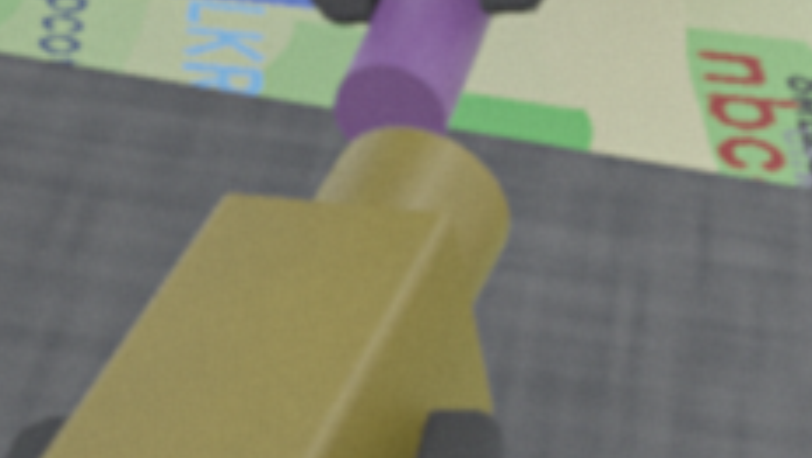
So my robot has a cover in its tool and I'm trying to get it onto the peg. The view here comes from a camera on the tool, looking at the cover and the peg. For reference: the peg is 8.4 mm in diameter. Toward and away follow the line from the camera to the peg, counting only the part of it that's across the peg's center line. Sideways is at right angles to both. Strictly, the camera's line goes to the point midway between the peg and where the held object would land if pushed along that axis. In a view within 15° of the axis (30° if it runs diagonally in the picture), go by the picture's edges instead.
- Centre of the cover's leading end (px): (424,200)
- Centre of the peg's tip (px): (390,115)
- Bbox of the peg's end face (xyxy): [333, 65, 446, 163]
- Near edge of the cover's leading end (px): (451,137)
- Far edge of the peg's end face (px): (372,157)
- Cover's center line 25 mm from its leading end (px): (290,431)
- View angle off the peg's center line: 33.1 degrees
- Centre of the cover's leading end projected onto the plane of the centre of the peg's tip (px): (461,109)
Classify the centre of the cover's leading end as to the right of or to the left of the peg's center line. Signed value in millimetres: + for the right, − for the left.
5
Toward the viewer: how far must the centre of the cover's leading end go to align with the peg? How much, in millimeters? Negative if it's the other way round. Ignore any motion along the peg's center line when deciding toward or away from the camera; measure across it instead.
-3
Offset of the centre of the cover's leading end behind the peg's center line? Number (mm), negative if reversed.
-3
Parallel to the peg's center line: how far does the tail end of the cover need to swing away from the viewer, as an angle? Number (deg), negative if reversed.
-6.8
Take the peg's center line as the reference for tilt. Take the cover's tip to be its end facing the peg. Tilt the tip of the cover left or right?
Left
